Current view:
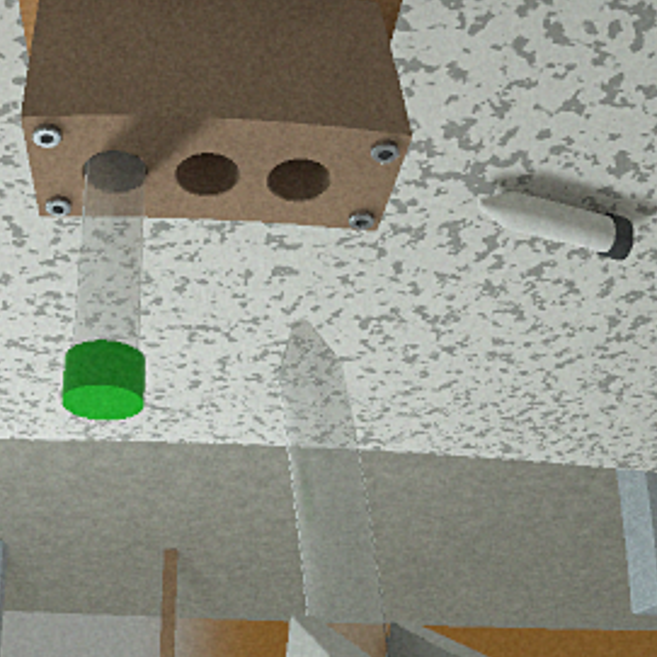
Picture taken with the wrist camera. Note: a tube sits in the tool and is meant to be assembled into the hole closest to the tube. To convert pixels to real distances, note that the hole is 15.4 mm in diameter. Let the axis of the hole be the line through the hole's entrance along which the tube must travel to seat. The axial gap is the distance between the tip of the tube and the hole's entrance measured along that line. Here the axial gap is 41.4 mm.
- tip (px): [301, 323]
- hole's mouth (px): [299, 181]
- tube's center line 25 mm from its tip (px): [318, 421]
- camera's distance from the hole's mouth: 20.6 cm
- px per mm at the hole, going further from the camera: 2.7
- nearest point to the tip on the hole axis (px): [312, 324]
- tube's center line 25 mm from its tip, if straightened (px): [306, 428]
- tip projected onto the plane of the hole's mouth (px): [289, 180]
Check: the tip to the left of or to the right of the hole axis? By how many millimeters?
left, 2.4 mm
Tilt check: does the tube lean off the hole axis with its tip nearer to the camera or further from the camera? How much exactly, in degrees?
further, 6.5 degrees
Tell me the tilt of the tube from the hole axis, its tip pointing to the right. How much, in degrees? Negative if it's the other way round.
-5.7
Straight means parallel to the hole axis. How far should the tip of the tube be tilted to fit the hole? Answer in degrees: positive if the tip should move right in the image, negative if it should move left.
+5.7°
